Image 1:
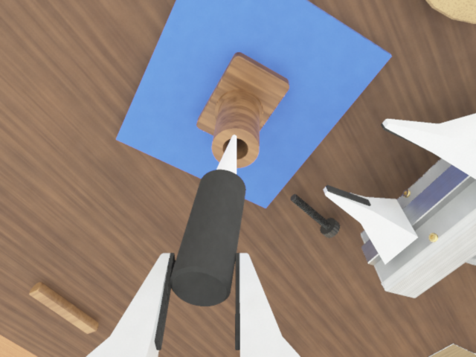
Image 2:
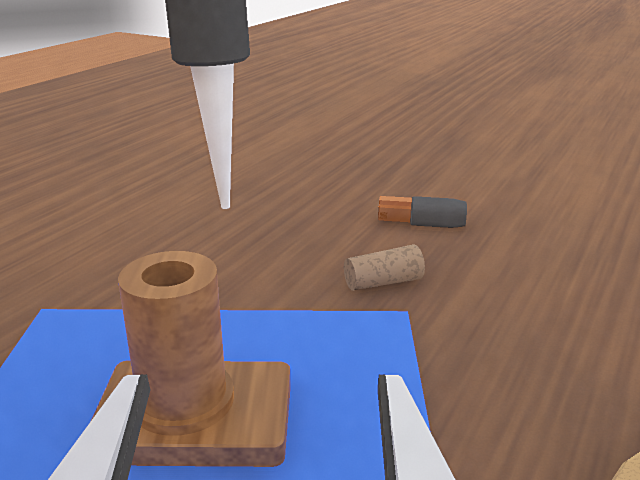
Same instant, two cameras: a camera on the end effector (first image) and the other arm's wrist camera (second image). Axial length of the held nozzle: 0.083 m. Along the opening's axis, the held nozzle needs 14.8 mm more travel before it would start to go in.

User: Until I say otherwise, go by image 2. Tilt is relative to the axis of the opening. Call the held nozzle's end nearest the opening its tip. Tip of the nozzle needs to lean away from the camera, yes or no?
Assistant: Yes
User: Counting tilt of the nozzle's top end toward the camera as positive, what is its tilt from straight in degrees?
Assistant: -4°
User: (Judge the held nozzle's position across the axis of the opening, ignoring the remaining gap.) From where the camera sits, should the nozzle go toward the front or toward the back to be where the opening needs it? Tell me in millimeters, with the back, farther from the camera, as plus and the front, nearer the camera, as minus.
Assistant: -4.4 mm
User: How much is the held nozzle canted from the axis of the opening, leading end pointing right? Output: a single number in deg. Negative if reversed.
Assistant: 1
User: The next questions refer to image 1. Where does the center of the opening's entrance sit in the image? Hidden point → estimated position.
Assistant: (235, 149)
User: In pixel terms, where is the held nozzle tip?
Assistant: (234, 136)
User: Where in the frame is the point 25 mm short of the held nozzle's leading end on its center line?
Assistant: (226, 169)
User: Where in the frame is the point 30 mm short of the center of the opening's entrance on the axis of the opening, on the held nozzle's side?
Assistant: (231, 185)
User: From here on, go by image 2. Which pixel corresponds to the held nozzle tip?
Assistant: (225, 207)
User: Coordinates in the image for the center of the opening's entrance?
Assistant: (168, 273)
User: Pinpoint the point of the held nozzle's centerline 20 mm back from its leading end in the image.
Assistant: (218, 129)
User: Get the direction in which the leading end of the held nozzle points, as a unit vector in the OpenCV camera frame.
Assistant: [0.03, 0.92, 0.40]
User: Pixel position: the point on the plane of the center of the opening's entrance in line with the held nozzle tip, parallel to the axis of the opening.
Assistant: (229, 259)
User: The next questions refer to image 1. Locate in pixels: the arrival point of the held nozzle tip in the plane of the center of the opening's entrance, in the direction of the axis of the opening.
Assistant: (236, 120)
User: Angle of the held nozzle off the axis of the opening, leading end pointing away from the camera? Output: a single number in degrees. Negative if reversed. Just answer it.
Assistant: 0
